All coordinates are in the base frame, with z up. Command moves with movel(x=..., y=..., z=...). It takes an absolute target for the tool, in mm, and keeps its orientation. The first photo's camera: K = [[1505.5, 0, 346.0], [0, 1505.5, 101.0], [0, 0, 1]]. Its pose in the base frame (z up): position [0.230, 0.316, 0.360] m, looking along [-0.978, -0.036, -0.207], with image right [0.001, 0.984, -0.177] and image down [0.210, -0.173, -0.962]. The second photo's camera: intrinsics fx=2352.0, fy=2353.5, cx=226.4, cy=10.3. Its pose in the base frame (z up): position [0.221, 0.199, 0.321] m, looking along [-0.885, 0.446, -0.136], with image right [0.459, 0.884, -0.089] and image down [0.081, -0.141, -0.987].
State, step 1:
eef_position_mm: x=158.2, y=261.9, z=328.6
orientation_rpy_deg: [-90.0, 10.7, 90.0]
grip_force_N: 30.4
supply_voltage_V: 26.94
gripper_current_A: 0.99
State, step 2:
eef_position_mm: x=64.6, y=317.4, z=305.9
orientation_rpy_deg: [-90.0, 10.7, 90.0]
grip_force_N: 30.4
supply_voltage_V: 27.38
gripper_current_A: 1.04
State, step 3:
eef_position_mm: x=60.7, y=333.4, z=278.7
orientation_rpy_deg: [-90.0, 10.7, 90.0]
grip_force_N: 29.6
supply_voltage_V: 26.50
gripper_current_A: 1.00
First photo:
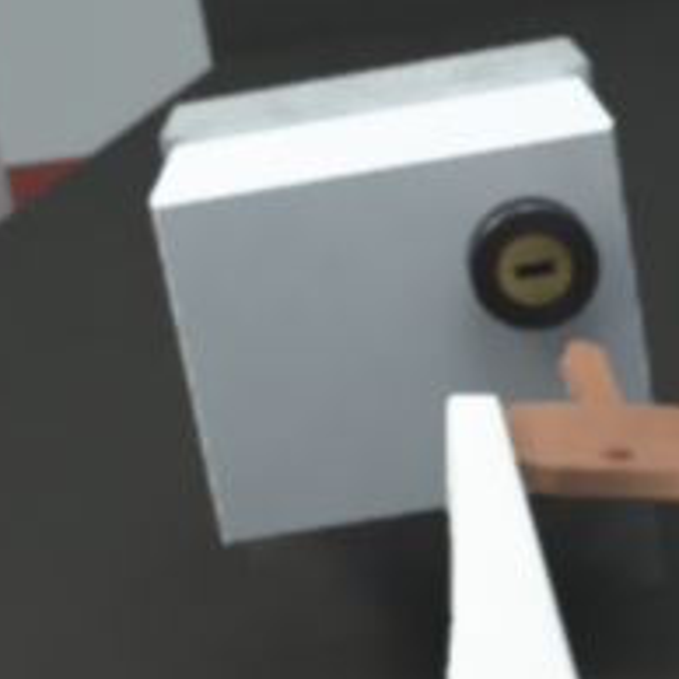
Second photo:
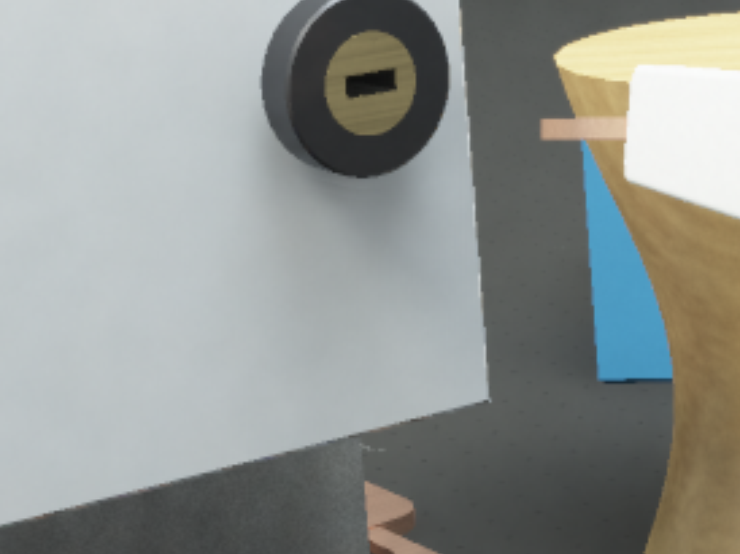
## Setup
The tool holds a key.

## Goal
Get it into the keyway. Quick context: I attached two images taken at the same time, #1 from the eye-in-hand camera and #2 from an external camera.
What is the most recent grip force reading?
29.6 N

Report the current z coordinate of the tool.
278.7

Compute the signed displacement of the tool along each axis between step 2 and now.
x=-3.9, y=16.0, z=-27.2

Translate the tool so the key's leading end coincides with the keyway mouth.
movel(x=28.1, y=331.4, z=280.3)
